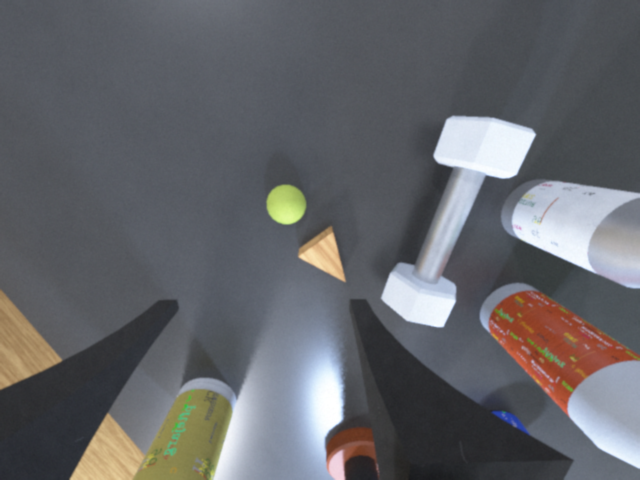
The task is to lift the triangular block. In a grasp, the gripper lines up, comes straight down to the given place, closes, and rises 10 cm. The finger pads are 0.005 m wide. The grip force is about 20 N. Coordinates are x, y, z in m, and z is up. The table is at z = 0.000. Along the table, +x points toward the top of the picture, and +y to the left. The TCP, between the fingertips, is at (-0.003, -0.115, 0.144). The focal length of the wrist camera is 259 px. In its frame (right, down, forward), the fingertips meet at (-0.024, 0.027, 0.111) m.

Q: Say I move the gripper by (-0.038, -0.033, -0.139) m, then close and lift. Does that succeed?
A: Yes

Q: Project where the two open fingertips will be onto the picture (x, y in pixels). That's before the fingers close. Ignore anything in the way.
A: (287, 254) and (361, 254)

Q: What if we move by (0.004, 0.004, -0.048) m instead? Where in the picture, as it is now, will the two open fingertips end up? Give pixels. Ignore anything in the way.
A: (208, 251) and (331, 252)

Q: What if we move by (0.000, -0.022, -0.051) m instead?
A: (255, 255) and (374, 255)
